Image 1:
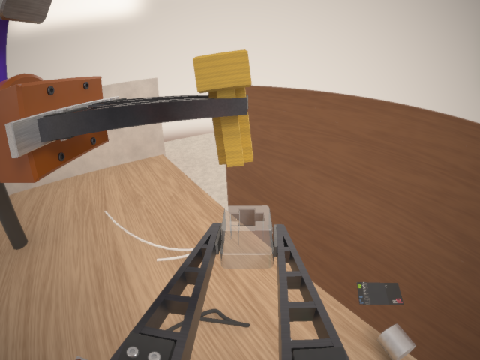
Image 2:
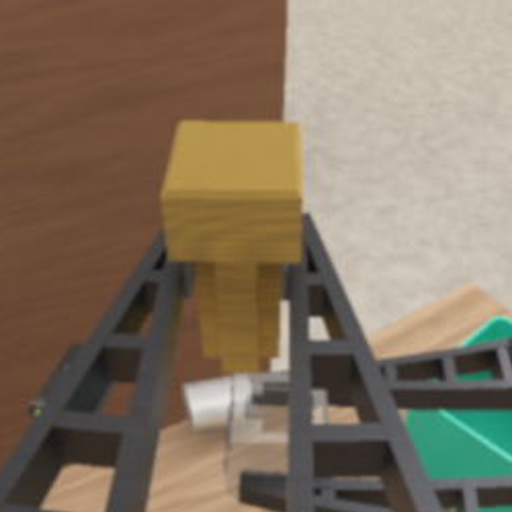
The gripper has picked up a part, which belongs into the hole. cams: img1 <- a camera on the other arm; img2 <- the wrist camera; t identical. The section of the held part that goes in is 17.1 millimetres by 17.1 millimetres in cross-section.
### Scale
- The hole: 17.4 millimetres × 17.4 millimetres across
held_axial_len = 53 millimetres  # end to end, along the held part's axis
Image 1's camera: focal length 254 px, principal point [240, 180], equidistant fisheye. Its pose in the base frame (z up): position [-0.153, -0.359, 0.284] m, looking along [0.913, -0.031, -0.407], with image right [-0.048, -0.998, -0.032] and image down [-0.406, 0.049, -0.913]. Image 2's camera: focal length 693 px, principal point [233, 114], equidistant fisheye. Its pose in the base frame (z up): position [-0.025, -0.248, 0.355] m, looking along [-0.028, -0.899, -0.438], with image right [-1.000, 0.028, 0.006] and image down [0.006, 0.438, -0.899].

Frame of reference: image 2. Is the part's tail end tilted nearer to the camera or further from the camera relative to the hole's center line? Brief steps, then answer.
If it were straight, the part would be seen about 45° from end-on
It's seen about 40° from end-on
Its tail end leans 45 - 40 = 5° nearer to the camera, so its tip points further from the camera
Final answer: nearer
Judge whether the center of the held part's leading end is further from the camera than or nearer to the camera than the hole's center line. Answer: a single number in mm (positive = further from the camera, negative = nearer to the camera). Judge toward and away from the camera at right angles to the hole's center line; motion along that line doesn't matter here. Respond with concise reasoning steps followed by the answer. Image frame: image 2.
Image 2: tip at [242, 344], hole at [279, 406]
Image 1: tip at [236, 160], hole at [246, 216]
Let g be the gap along the axis, d the offset away from image 2's camera, and s the offset to the right in image 2
s ≈ -8.9 mm
In image 2 it looks 14.1 mm out along the axis: 0.65 g + 0.76 d + 0.03 s = 14.1
In image 1 it looks 28.5 mm out along the axis: 0.86 g - 0.51 s = 28.5
Solving: g = 27.9 mm, d = -4.9 mm
Final answer: -4.9
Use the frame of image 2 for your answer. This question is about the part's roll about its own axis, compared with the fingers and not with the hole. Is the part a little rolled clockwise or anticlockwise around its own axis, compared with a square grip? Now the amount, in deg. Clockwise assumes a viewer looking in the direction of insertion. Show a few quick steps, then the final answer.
Across its tip, its midline runs from [205, 343] to [279, 345]
Square in the fingers, that would run from [205, 343] to [279, 345]
So it's rolled about 0°
Final answer: 0 degrees
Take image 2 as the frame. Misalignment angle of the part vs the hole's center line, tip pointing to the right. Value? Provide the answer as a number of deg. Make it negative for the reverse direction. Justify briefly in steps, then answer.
Tip at [242, 344]
50 mm back along its center line: [235, 168]
If it were straight, that would be at [238, 154]
The difference has a component of 1.5 px to the left
At about 5.36 px/mm, that's 1.5 / 5.36 = 0.3 mm
Its tail end leans asin(0.3 / 50) = 0° that way
Final answer: 0
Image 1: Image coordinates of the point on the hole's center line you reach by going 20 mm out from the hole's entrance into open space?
[246, 181]
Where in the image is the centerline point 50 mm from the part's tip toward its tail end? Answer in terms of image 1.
[223, 62]
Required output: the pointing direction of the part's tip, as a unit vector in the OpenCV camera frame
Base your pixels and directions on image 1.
[0.12, 0.92, 0.37]
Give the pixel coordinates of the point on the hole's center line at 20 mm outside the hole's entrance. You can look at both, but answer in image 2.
[280, 353]
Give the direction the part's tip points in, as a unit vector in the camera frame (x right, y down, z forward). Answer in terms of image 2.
[0.03, 0.86, 0.52]
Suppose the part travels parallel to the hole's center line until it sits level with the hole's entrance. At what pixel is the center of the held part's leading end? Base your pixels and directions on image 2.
[244, 420]
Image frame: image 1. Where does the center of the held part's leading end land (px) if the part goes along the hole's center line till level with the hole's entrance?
[238, 208]
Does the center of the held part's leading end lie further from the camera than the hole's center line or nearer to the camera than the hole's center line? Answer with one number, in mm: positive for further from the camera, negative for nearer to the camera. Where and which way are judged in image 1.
9.0
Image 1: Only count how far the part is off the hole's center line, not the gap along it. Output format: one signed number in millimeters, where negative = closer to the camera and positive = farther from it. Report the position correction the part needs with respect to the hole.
-9.0
